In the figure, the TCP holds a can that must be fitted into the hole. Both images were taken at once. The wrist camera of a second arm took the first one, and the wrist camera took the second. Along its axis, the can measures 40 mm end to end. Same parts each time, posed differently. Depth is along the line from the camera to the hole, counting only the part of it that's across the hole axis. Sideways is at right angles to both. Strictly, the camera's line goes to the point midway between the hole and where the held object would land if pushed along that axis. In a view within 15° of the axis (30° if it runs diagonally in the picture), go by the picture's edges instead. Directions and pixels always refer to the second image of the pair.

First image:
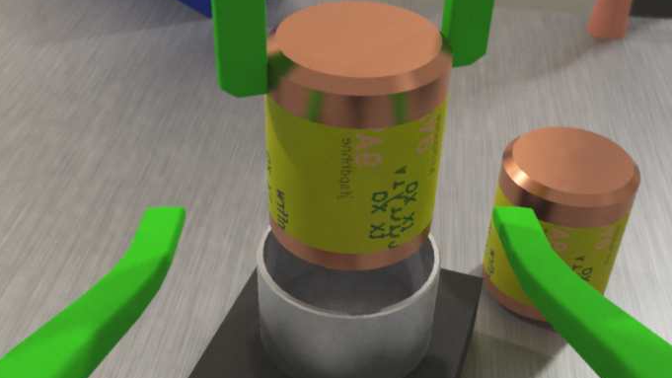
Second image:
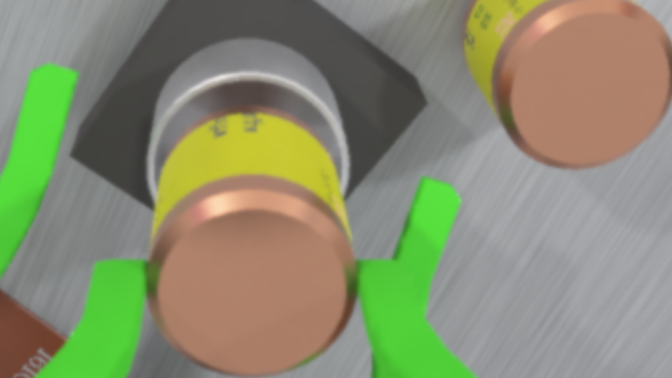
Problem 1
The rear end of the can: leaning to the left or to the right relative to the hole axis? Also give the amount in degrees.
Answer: 0°

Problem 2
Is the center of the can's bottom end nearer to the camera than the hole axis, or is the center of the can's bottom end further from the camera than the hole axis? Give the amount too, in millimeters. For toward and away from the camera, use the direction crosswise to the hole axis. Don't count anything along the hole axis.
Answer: 0 mm

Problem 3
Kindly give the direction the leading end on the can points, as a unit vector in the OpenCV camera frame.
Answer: [0.00, -0.48, 0.88]

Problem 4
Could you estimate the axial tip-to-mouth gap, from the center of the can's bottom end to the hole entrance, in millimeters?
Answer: 7

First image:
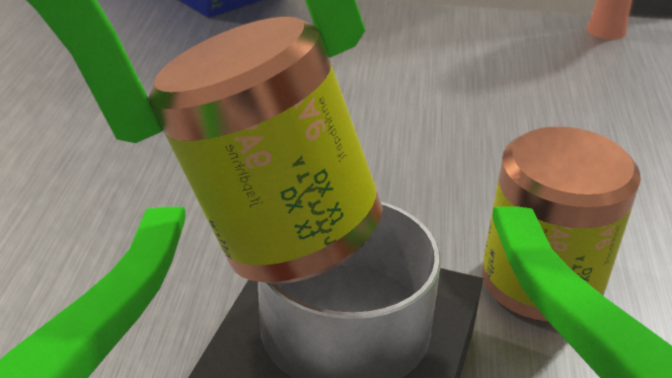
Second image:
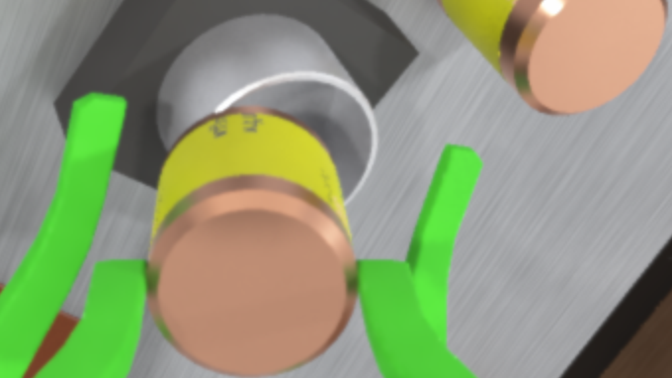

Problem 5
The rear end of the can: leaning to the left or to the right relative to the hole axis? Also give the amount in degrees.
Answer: 9° left

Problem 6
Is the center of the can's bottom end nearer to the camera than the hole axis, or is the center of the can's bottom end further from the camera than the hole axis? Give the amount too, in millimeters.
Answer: 4 mm nearer

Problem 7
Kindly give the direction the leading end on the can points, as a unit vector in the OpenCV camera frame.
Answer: [0.00, -0.48, 0.88]

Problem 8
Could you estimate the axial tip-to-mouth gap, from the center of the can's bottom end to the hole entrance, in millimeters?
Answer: 5
